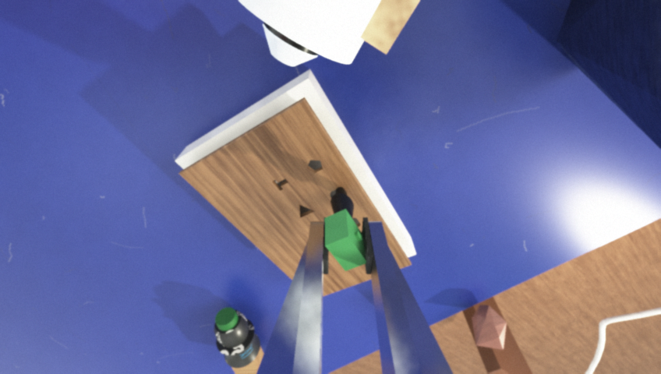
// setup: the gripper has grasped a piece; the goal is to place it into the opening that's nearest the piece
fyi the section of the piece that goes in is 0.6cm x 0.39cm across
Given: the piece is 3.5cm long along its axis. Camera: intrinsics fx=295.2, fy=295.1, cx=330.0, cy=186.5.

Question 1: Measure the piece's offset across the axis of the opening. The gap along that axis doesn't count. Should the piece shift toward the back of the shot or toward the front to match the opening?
Toward the back

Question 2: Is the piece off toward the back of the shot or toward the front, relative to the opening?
Toward the front

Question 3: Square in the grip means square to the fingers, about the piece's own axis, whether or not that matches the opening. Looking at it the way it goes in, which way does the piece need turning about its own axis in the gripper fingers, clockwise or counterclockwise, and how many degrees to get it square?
29° clockwise

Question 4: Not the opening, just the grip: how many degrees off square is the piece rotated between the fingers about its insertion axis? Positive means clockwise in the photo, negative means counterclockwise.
-29°

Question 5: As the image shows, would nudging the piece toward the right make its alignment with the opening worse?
Yes

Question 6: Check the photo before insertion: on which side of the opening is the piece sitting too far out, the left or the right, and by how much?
The right, 2 mm
